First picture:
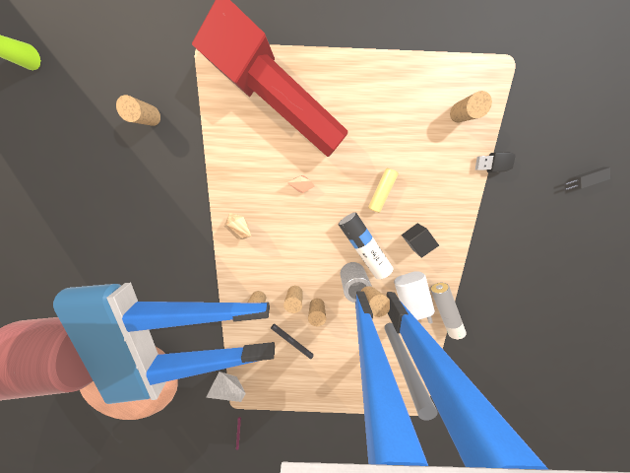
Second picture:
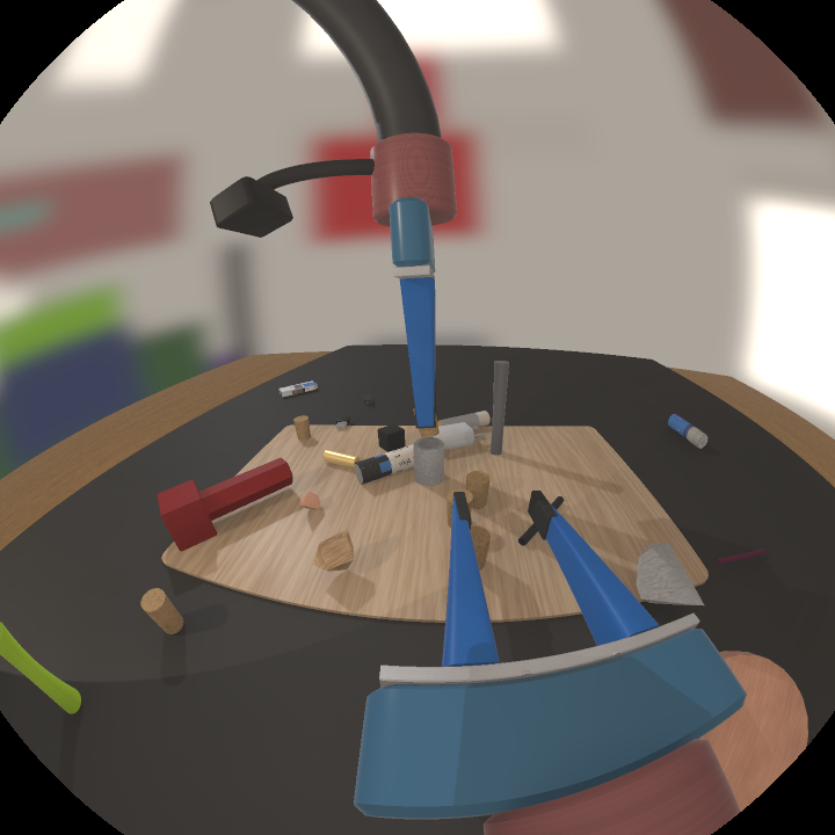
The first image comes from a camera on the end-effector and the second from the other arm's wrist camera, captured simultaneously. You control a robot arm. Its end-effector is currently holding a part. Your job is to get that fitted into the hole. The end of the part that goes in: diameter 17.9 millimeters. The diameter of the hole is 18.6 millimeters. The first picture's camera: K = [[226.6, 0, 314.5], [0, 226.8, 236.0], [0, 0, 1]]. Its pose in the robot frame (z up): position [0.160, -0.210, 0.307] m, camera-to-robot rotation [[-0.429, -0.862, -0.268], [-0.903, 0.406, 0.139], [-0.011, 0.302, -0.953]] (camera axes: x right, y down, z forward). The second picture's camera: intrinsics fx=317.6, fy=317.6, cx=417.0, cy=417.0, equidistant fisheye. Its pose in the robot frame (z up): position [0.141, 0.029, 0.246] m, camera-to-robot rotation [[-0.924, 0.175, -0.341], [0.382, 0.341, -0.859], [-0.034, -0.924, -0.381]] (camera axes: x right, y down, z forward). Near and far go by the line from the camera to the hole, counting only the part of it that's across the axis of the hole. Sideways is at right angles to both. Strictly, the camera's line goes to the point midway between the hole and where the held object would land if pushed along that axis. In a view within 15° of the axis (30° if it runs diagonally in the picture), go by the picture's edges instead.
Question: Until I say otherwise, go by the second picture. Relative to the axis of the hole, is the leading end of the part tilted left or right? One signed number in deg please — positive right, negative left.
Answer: 11.5
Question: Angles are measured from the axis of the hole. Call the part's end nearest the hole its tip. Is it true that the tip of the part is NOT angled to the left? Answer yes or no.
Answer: yes
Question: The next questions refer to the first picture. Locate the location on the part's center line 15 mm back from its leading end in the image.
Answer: [374, 301]
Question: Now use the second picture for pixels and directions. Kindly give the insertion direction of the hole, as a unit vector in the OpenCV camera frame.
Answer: [0.03, 0.92, 0.38]
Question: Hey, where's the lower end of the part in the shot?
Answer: [430, 434]
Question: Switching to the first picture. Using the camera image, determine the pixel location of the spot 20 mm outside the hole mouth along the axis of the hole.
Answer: [362, 303]
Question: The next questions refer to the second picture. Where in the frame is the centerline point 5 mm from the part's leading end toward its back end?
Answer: [428, 429]
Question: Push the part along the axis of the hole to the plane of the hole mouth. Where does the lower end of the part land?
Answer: [430, 439]
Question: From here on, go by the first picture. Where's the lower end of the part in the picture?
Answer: [368, 294]
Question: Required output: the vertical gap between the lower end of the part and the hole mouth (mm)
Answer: 5
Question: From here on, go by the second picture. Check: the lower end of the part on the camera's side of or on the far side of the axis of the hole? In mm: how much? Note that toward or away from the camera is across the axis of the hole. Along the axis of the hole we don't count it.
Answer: 9 mm to the far side
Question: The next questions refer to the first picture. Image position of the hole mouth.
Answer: [358, 290]
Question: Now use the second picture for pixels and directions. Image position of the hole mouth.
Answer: [428, 443]
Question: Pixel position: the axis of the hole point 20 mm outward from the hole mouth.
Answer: [428, 422]
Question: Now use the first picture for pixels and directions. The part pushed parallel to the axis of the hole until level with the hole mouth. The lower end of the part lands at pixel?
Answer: [367, 292]
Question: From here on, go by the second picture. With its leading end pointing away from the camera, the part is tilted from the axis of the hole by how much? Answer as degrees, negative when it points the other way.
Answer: -8.5
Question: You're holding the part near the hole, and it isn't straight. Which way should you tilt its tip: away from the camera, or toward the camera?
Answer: away
